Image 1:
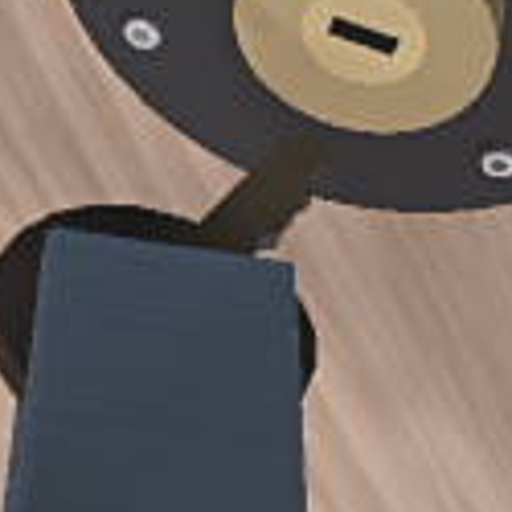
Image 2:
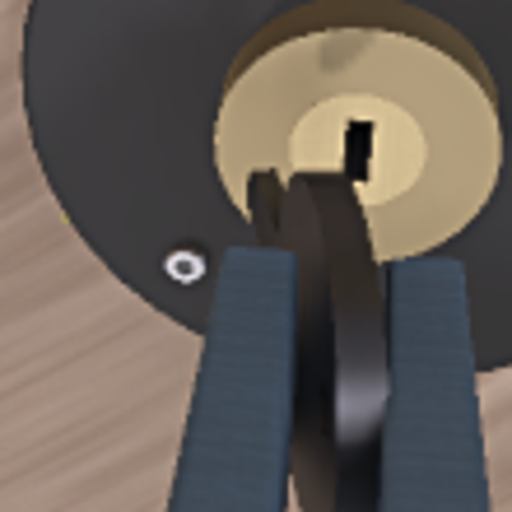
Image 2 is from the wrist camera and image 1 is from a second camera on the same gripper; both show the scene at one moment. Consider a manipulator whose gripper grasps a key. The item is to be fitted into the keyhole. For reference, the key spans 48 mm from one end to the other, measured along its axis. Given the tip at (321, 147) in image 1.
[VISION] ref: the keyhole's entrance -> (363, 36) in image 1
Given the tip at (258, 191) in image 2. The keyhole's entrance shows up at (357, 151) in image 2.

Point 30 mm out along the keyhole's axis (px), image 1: (291, 258)
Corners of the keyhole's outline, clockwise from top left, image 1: (334, 14), (400, 38), (392, 56), (326, 32)
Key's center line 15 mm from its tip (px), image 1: (255, 218)
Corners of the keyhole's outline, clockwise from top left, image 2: (346, 118), (374, 121), (368, 182), (341, 180)
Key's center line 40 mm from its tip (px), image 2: (340, 391)
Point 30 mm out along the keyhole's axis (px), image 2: (348, 354)
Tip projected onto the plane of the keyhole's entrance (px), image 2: (265, 143)
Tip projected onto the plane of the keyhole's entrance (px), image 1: (339, 93)

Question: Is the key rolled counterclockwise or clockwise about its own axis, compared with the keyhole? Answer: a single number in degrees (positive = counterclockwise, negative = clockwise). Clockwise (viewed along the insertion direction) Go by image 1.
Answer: +2

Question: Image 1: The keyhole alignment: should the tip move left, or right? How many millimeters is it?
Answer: Right, 1 mm

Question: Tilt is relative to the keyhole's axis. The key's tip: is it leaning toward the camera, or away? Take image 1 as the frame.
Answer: away

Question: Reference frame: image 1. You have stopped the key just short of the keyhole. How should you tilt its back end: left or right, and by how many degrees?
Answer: Right, 14°

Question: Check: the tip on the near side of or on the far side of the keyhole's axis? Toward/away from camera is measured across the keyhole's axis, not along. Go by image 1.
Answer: Far side

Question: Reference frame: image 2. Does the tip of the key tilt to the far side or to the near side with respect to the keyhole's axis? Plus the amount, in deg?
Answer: Far side, 15°
